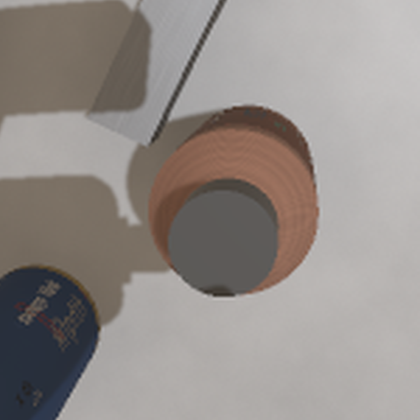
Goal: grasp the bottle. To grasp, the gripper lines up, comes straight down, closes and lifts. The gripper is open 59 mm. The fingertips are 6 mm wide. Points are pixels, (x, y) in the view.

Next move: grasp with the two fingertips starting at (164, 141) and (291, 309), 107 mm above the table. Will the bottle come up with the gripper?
Yes.
